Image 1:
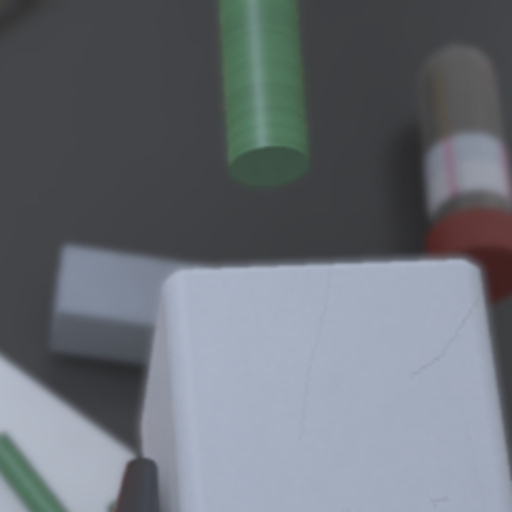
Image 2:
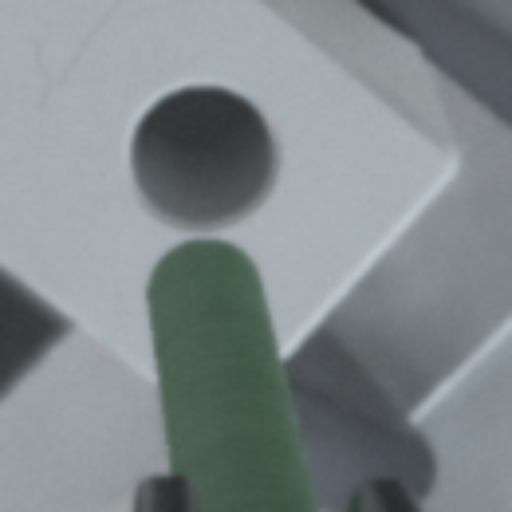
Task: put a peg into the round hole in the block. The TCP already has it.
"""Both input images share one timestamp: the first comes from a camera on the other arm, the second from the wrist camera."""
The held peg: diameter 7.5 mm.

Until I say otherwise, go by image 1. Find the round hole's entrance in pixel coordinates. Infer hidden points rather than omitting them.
[316, 331]
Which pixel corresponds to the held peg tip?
[269, 166]
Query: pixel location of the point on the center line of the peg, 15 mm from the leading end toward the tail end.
[259, 25]
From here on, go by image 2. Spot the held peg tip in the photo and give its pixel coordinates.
[204, 293]
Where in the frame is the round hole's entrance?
[201, 156]
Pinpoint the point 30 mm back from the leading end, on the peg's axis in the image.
[242, 484]
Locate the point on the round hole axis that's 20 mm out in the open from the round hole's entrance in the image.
[211, 256]
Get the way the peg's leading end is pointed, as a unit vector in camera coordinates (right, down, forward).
[-0.01, -0.43, 0.90]
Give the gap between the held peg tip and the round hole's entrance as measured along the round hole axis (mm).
16 mm
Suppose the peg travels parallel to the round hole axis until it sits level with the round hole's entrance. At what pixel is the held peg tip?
[197, 212]
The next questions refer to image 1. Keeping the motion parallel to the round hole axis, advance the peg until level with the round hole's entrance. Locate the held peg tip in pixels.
[285, 322]
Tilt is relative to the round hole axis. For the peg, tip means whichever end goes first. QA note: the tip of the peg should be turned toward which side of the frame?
Right
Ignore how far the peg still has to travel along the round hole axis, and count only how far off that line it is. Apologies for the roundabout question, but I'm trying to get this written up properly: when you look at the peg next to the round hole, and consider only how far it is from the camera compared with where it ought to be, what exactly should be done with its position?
Move it farther from the camera
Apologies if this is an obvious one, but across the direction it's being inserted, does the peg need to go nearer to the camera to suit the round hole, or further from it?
further
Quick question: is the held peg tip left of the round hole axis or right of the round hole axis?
left
